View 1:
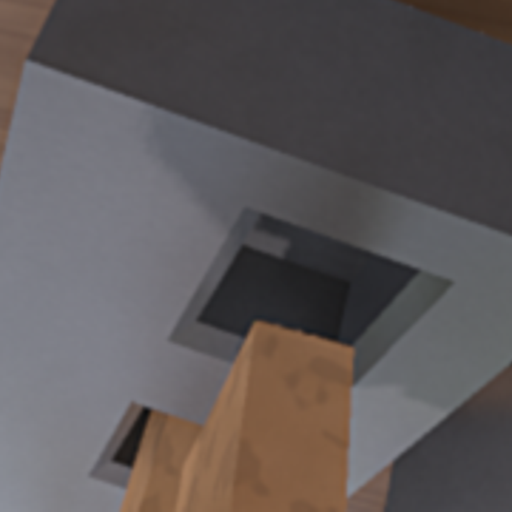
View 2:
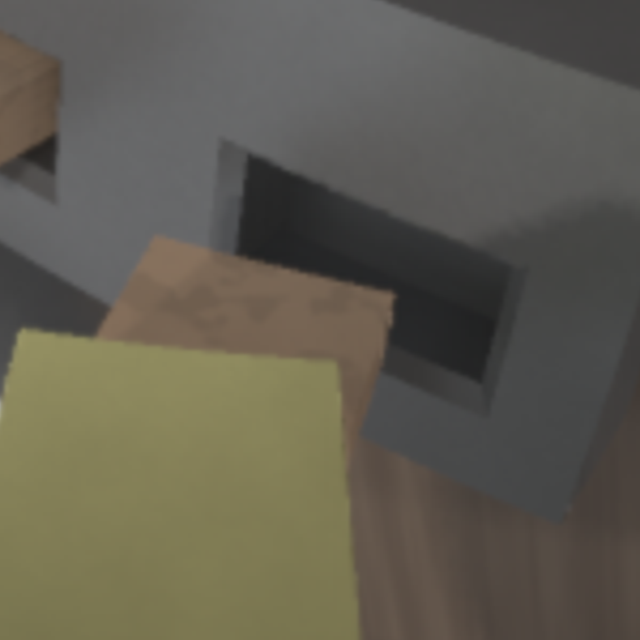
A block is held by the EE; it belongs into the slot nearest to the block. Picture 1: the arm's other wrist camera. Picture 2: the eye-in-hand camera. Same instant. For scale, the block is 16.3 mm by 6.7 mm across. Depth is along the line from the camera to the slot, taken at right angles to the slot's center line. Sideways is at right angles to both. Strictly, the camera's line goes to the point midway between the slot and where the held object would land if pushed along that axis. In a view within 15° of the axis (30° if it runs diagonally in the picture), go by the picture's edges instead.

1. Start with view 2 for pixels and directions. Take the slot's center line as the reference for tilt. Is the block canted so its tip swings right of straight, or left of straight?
Left

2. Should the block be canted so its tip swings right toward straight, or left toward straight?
Right

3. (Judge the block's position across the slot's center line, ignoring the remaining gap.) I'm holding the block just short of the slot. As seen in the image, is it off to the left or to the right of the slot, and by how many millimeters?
To the left, 3 mm

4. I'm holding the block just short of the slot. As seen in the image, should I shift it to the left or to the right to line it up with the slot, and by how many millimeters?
To the right, 3 mm

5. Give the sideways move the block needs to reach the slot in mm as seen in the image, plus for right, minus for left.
+3 mm
